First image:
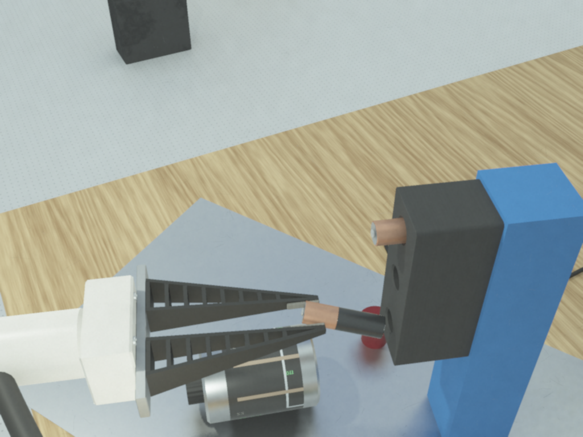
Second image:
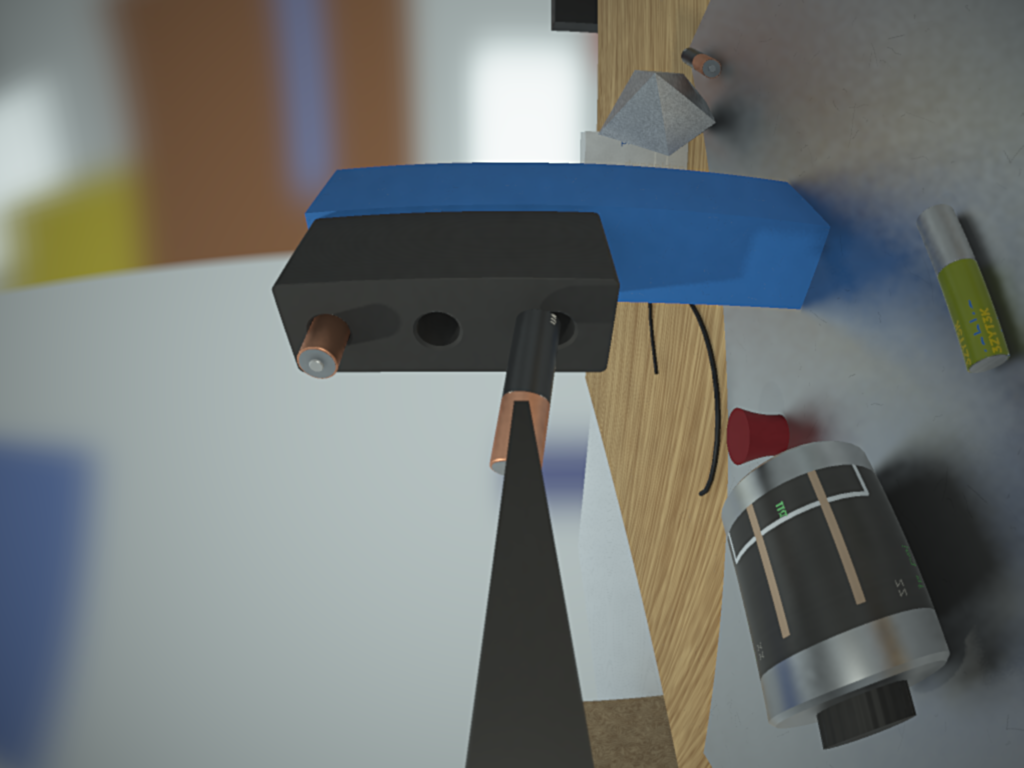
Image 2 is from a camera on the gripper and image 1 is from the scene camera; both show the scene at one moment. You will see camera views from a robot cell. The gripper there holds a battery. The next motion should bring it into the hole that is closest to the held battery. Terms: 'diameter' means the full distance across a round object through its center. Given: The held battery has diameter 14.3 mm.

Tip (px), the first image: [383, 327]
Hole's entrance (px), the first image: [389, 320]
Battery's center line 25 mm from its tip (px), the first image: [343, 319]
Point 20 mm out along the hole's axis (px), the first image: [358, 324]
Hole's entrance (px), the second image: [553, 331]
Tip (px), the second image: [538, 322]
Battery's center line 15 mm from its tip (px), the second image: [532, 361]
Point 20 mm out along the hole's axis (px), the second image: [556, 371]
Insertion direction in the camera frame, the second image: [0.00, -0.70, 0.71]
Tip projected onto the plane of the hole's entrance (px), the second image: [537, 309]
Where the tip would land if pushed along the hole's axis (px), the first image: [393, 326]
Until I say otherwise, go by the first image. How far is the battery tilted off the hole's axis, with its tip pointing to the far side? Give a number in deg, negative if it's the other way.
-2.9
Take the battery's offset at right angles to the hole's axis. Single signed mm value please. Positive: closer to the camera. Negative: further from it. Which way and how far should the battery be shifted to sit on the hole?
-9.9
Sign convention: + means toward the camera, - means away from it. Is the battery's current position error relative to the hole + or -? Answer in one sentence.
The error is +.
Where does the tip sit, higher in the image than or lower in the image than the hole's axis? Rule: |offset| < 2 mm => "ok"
Lower
